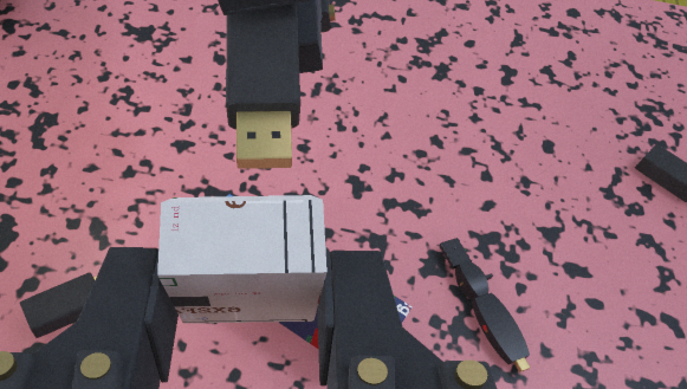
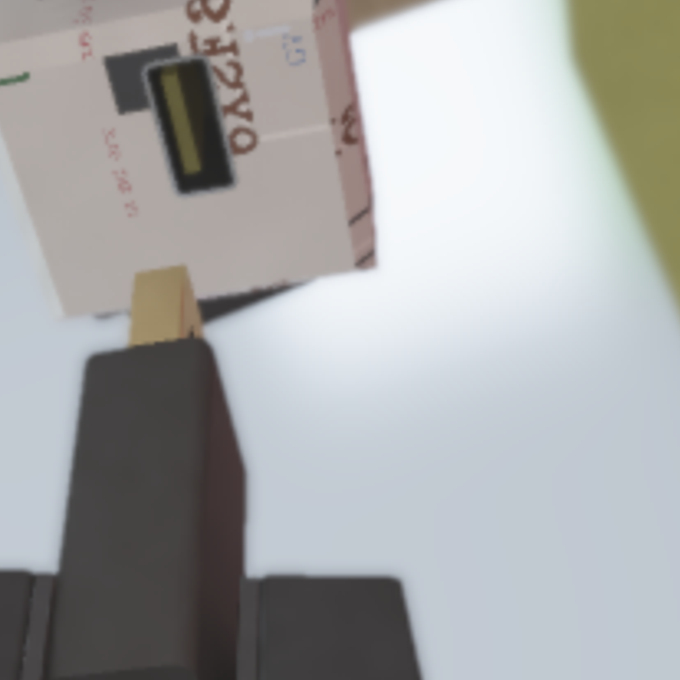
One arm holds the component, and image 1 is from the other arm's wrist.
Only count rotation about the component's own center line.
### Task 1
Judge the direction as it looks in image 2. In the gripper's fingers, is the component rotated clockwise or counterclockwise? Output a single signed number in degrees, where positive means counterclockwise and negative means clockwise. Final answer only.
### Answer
11.7

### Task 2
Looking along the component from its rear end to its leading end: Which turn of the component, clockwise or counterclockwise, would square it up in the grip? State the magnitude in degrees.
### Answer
11.7° clockwise

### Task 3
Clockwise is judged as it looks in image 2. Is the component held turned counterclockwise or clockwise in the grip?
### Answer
counterclockwise
